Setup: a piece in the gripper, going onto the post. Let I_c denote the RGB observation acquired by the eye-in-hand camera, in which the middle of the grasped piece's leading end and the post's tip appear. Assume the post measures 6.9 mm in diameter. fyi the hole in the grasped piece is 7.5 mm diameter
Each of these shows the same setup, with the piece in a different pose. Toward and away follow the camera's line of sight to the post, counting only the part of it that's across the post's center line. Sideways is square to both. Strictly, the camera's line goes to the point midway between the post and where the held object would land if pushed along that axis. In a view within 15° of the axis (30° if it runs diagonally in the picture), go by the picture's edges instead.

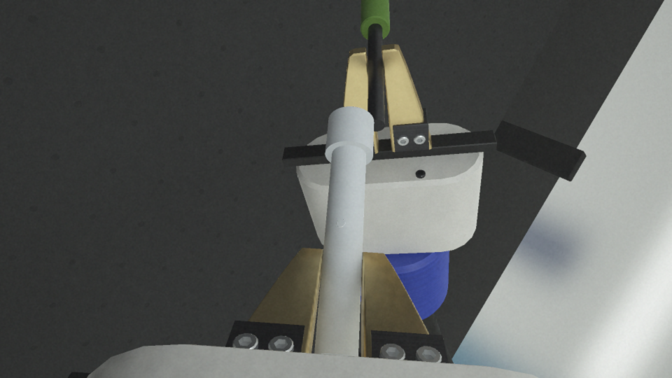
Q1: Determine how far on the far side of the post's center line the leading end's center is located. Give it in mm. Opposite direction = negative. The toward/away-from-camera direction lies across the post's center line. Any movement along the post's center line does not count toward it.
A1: -5
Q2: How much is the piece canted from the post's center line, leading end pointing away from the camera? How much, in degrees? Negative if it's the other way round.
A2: -4
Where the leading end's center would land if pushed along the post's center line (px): (351, 116)

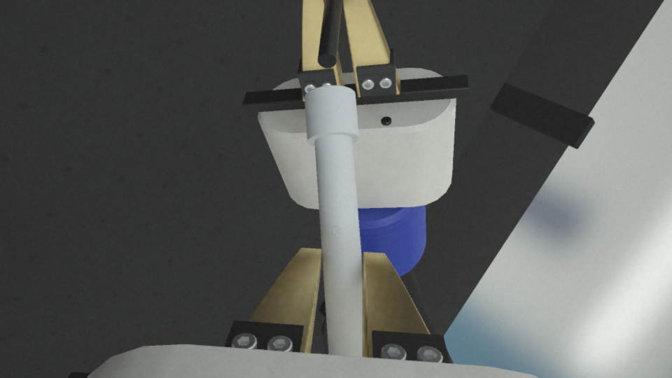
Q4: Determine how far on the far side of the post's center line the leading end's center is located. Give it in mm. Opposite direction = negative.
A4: 1
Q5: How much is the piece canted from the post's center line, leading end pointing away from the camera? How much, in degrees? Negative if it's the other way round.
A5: -20
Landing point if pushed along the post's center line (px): (333, 63)

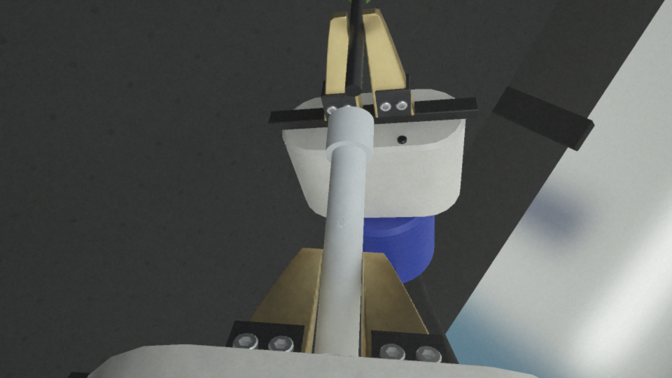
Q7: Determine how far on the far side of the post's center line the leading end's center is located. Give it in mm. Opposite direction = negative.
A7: 0
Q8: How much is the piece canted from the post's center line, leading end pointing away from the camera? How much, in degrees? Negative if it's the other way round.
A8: 0
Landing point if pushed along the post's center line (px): (353, 90)

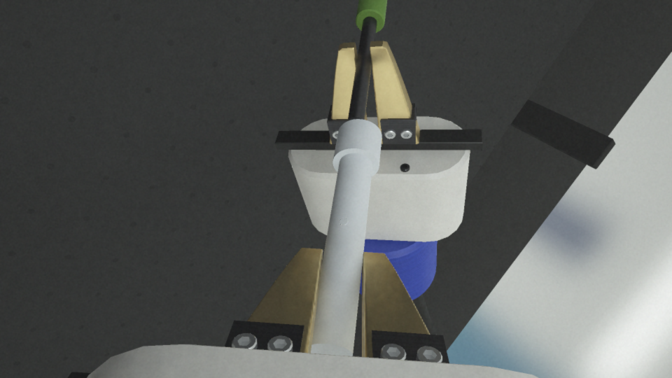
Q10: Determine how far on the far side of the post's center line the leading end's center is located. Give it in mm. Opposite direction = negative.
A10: -1
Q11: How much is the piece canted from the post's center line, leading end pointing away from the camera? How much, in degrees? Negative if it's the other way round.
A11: 8
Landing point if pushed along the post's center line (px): (361, 122)

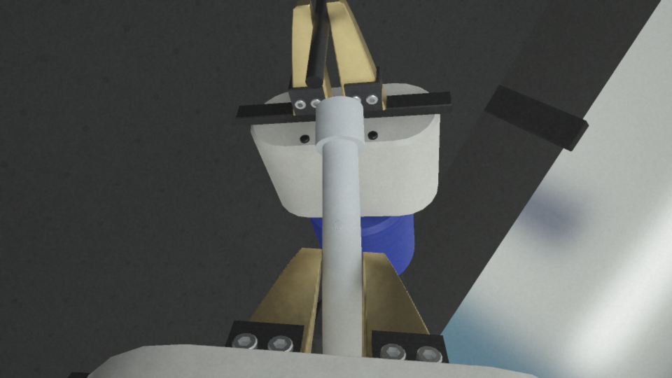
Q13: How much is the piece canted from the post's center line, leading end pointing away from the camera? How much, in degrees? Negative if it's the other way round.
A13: -8
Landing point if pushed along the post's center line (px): (341, 85)

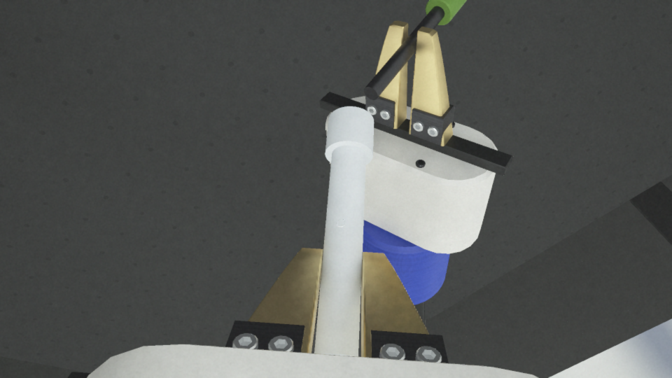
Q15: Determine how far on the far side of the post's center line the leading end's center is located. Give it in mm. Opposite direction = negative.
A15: -7
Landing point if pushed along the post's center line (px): (379, 86)

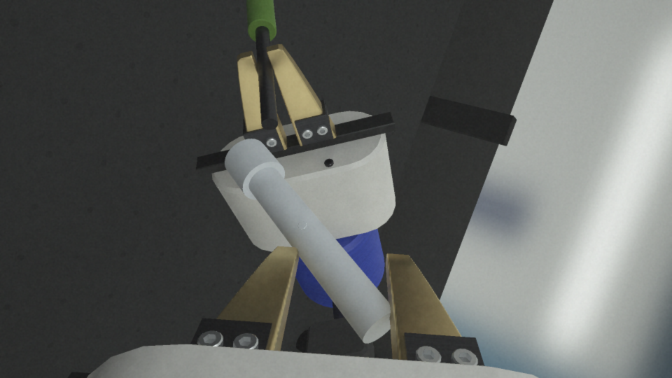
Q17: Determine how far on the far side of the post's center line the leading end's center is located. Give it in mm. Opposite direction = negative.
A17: 2
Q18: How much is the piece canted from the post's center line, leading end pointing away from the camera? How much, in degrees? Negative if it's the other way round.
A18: 12
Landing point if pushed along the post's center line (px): (244, 127)
